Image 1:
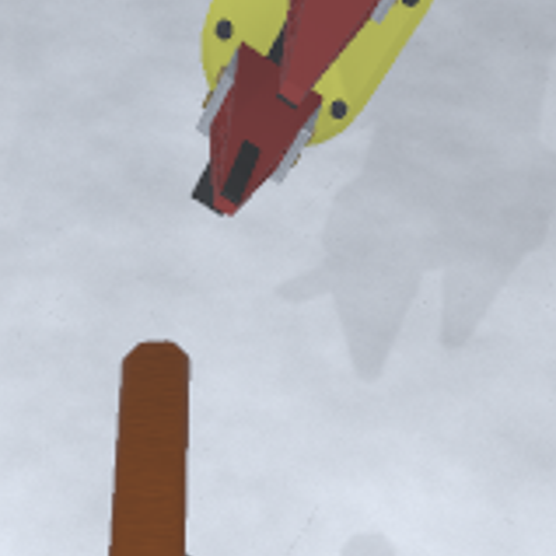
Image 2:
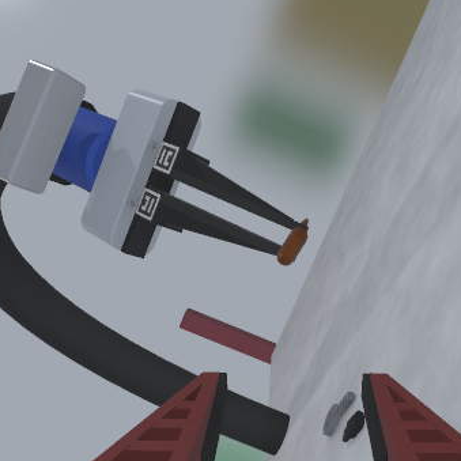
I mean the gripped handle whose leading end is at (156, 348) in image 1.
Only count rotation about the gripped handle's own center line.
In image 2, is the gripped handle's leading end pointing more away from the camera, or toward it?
Toward

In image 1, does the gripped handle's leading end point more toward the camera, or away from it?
Away

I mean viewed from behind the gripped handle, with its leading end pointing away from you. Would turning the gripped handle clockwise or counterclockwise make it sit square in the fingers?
Clockwise
